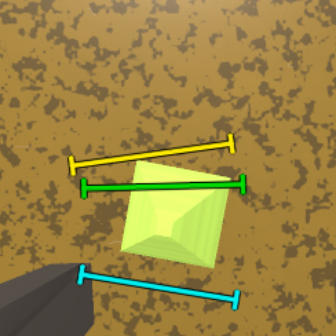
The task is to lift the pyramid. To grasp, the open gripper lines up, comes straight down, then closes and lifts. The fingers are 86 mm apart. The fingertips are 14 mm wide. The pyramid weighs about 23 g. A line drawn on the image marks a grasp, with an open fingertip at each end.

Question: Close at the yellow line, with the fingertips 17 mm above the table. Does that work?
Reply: No.
